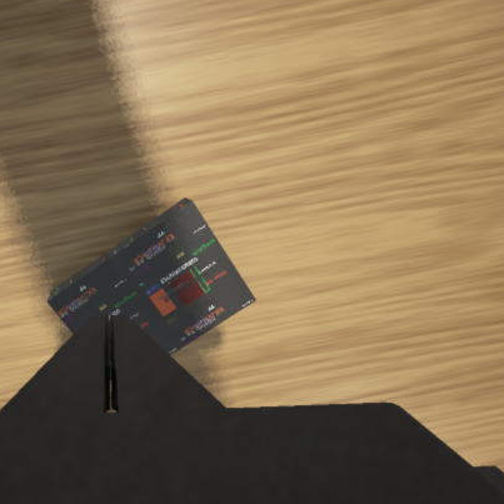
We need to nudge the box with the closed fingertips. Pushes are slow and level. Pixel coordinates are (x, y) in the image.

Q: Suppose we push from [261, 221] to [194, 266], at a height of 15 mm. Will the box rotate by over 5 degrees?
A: No
